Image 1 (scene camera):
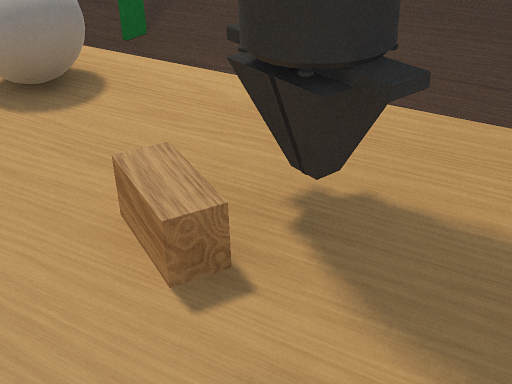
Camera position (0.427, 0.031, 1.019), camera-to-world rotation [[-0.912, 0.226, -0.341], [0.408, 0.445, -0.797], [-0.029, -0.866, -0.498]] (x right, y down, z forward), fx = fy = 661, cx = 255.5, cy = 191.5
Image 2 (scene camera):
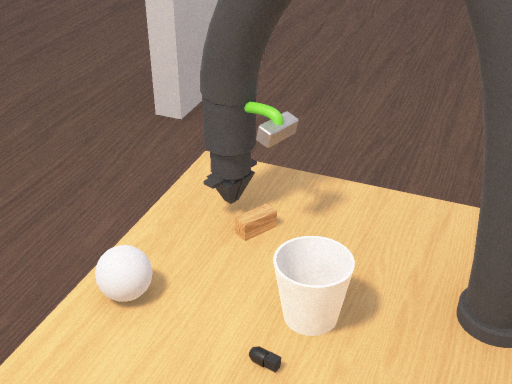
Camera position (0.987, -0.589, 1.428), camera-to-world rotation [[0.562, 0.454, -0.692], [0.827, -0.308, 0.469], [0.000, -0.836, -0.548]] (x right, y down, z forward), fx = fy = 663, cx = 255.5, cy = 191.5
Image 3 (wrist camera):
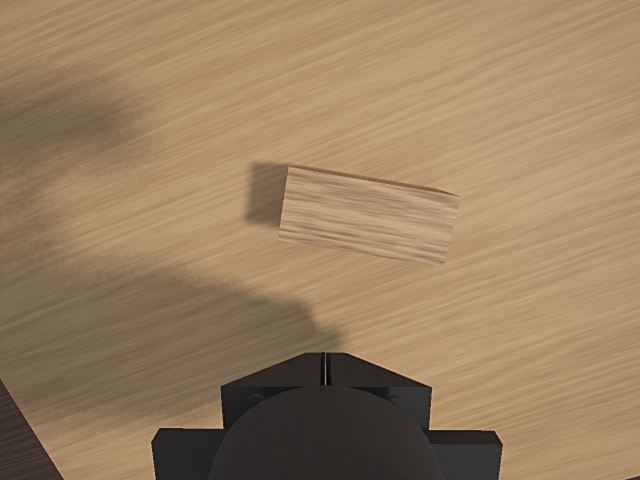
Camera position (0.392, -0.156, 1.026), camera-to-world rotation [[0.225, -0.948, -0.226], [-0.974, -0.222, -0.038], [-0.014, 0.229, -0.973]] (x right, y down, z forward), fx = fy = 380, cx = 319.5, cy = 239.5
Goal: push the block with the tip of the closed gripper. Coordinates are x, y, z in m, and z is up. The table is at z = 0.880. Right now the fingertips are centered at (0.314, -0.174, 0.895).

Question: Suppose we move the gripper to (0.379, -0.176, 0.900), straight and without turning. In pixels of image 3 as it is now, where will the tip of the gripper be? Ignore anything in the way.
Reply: (377, 205)

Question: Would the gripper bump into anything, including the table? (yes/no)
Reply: yes

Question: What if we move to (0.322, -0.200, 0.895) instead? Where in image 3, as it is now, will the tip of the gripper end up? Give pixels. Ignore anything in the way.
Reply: (396, 360)

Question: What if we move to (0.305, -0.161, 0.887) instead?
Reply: (289, 366)
